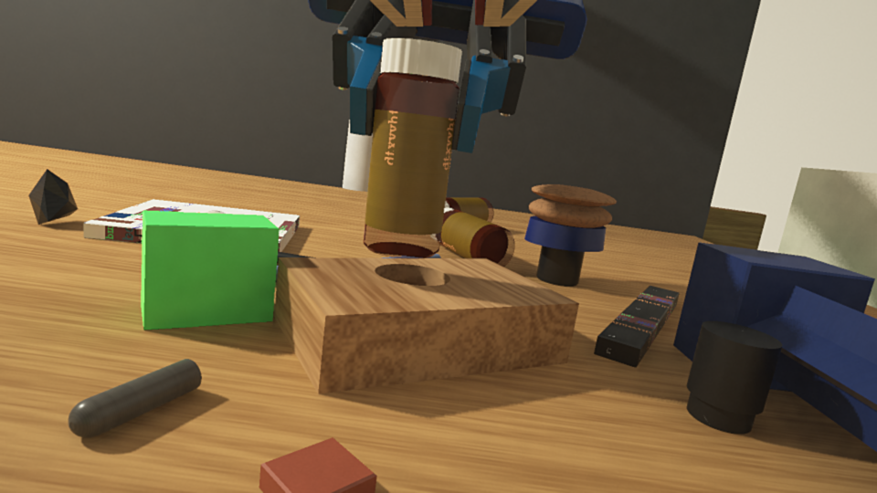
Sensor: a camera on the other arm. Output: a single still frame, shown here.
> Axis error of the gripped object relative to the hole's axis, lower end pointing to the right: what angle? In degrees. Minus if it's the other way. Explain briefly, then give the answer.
Lower end at [400, 250]
50 mm back along its center line: [413, 131]
If it were straight, that would be at [415, 132]
The difference has a component of 1.8 px to the left
At about 2.45 px/mm, that's 1.8 / 2.45 = 0.7 mm
Its upper end leans asin(0.7 / 50) = 1° that way, so its lower end points to the right
So: 1

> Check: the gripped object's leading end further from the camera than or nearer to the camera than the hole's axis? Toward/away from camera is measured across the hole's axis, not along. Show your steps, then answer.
Lower end at [400, 250], hole at [412, 274]
Gap along the axis ≈ 11.4 mm
Pushed straight in, it lands at [397, 275]
Its miss has a component of 3.1 px nearer to the camera
Scale that way ≈ 0.6 px/mm
Offset = 3.1 / 0.6 = 5.2 mm
So: nearer

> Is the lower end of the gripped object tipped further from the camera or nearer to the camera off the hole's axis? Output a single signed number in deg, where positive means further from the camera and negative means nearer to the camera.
1
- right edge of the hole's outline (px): [450, 278]
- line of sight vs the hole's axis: 75 deg
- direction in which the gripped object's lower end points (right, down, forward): [-0.12, 0.97, 0.22]
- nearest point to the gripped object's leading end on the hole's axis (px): [416, 249]
